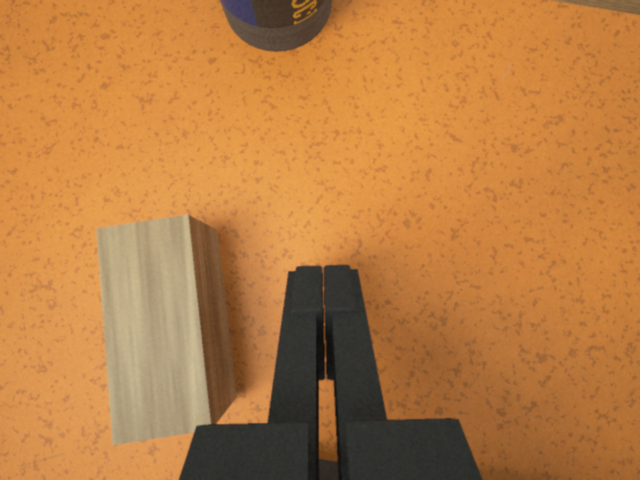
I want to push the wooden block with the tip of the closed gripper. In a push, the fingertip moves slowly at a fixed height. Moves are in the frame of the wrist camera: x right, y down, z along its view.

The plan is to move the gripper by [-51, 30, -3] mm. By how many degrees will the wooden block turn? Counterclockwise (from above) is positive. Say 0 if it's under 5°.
-39

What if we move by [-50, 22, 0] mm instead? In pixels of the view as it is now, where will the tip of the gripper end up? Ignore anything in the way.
[177, 361]

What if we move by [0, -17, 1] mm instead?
[323, 248]

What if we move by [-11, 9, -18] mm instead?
[287, 339]

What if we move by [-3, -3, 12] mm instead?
[314, 284]

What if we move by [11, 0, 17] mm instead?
[350, 291]

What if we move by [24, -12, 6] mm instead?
[391, 262]

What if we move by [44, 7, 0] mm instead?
[450, 317]
